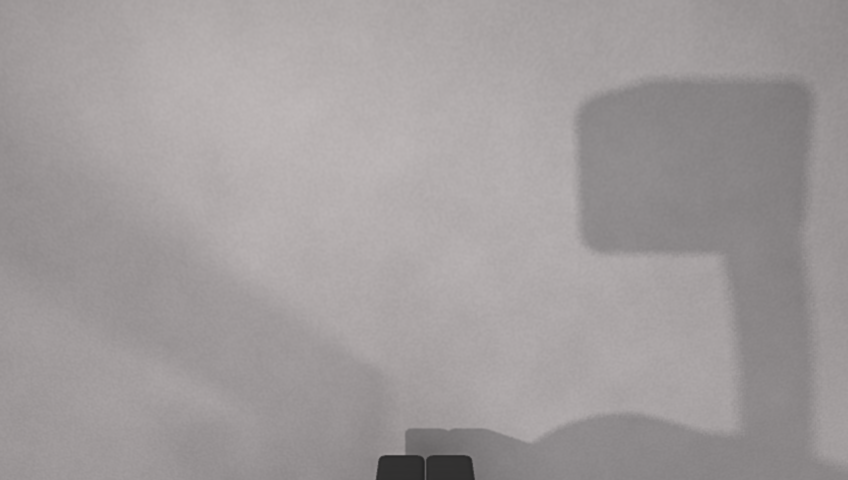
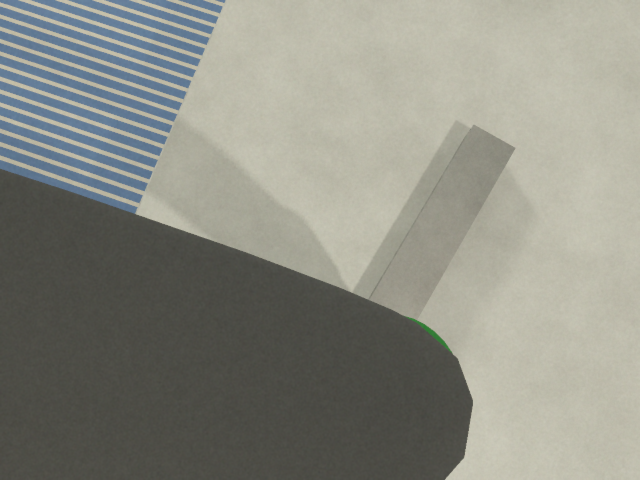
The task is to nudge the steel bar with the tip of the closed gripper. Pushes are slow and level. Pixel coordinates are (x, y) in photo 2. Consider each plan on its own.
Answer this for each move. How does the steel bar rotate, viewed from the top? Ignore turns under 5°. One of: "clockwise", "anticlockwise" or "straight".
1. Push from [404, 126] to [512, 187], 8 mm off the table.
clockwise
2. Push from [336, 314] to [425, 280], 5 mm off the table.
anticlockwise
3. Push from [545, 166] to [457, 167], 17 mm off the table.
anticlockwise
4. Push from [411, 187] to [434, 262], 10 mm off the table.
straight
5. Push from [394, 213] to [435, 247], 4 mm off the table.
straight
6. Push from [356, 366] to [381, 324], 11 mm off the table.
straight
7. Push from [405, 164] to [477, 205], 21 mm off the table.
clockwise
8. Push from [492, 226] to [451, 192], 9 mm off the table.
anticlockwise
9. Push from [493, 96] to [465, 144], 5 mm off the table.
straight
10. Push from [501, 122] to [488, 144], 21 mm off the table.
straight
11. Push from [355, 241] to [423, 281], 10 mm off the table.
anticlockwise
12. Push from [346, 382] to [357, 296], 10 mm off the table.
clockwise
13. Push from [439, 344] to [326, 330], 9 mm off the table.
clockwise
